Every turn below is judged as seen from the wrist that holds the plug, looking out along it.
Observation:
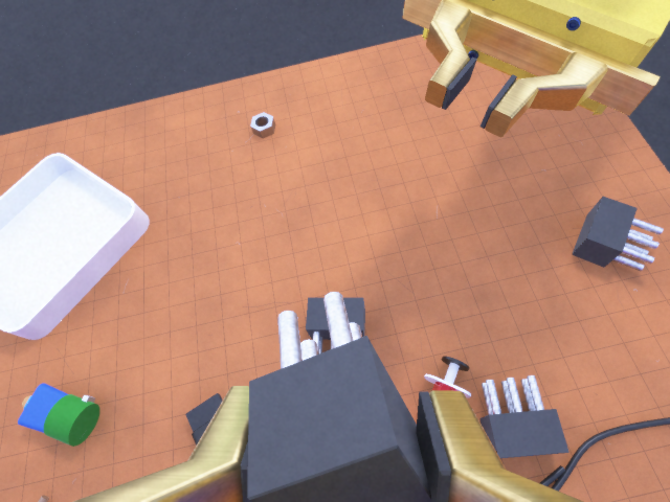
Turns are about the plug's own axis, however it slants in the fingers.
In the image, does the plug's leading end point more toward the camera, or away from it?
Away
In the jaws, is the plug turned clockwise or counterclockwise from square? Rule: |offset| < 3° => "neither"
Counterclockwise
